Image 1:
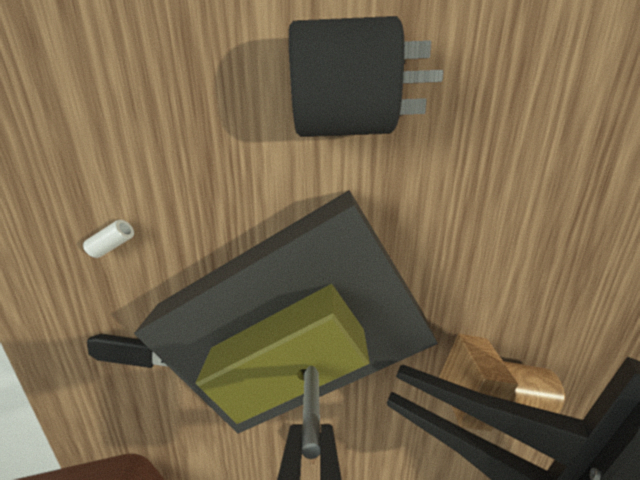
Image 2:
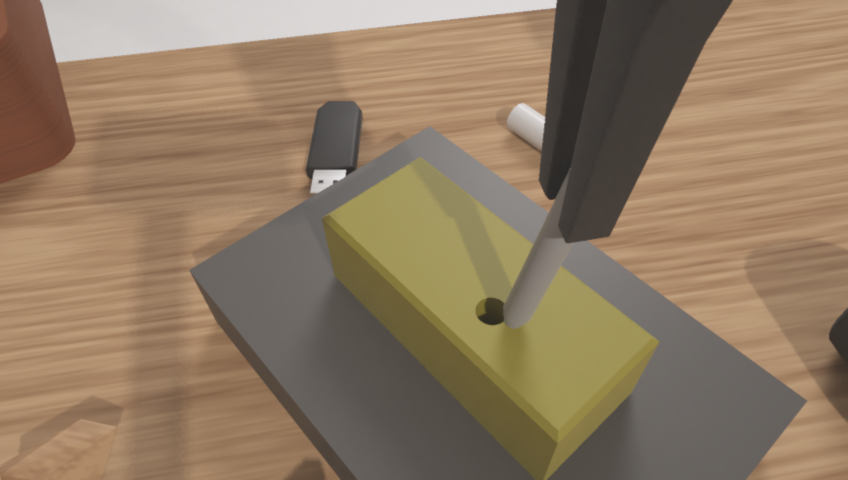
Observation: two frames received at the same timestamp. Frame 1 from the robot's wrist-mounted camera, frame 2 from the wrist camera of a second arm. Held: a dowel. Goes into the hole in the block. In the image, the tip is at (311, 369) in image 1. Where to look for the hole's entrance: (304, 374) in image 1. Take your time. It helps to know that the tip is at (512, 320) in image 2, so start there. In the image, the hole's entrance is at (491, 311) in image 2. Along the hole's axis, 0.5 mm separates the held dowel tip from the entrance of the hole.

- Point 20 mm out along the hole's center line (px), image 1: (301, 412)
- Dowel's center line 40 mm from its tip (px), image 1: (311, 440)
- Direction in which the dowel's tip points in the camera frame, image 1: [-0.02, -0.22, 0.97]
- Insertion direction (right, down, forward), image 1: [0.01, -0.39, 0.92]
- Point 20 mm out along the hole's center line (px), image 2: (498, 254)
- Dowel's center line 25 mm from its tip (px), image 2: (550, 248)
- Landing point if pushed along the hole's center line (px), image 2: (512, 321)
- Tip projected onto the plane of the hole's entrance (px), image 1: (311, 368)

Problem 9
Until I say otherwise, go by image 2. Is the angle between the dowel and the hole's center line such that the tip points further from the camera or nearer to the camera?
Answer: Nearer

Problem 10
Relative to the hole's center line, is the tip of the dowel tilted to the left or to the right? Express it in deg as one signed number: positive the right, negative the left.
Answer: -10.2

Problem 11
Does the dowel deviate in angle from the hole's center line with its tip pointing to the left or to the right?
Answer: Left

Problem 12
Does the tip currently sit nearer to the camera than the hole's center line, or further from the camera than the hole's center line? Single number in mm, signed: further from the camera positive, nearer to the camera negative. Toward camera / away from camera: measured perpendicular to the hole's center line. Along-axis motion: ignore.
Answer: -2

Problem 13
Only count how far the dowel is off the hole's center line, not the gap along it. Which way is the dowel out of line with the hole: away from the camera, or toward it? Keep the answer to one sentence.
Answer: It is out of line toward the camera.

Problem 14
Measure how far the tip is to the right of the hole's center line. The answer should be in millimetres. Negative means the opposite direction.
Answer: 5
